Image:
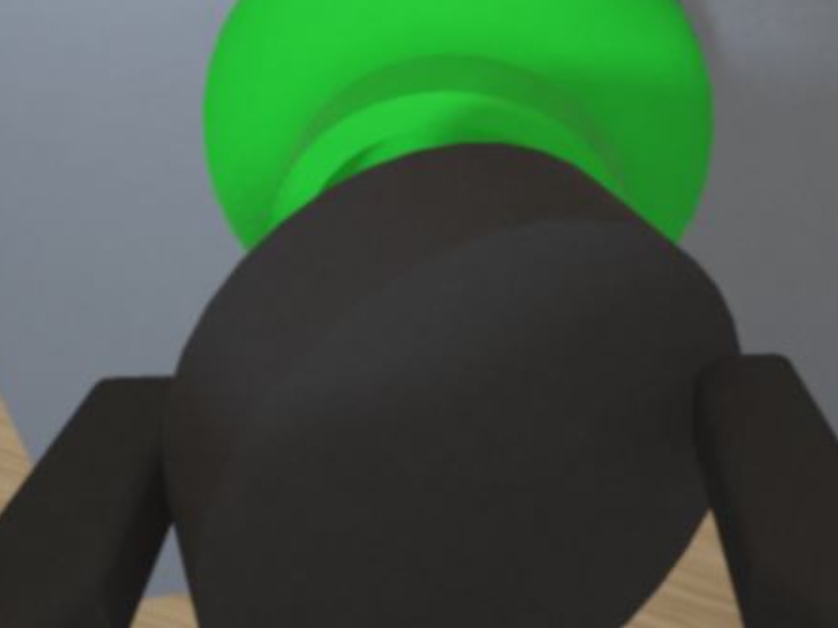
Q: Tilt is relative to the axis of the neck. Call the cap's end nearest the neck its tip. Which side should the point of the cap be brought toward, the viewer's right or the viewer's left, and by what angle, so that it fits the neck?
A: The viewer's right, 26°
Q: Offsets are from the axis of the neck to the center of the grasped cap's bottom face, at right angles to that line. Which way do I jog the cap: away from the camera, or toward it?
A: away
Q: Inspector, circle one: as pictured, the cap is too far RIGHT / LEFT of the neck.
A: Left
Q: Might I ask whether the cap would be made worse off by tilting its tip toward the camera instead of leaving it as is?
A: No
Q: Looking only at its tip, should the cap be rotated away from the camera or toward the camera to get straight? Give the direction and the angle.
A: Toward the camera, 4°
